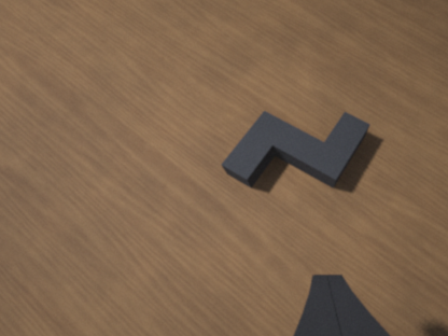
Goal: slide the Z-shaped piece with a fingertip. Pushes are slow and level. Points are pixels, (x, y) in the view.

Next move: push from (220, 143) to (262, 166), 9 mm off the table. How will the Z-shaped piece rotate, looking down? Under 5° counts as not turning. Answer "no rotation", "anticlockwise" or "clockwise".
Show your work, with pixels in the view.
In the view, it goes mostly right.
The center of mass is at (298, 149).
The push's line passes below the center of mass.
Pushing right, below the center of mass, turns it counterclockwise.
Answer: anticlockwise
